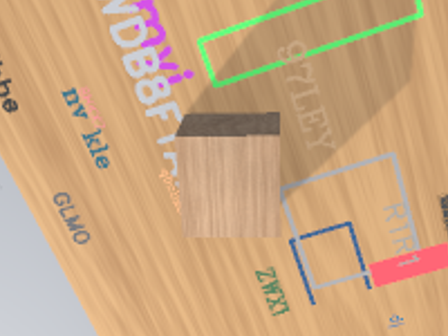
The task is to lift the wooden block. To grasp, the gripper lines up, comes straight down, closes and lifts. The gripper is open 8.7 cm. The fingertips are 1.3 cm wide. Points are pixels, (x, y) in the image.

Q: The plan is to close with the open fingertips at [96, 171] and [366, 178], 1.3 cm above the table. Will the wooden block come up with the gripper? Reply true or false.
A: true
